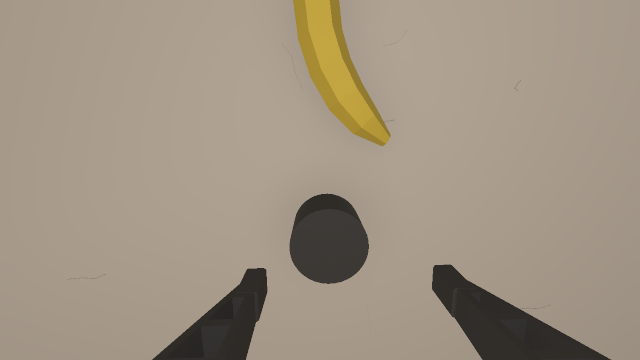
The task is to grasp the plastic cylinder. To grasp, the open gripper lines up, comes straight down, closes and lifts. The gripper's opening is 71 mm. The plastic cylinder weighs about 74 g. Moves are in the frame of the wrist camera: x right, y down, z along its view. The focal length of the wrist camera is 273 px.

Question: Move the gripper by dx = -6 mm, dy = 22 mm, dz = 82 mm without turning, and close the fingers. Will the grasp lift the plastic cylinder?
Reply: No

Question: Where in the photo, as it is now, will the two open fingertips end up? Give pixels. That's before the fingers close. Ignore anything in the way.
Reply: (280, 270) and (378, 268)

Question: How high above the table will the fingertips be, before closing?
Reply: 19 mm
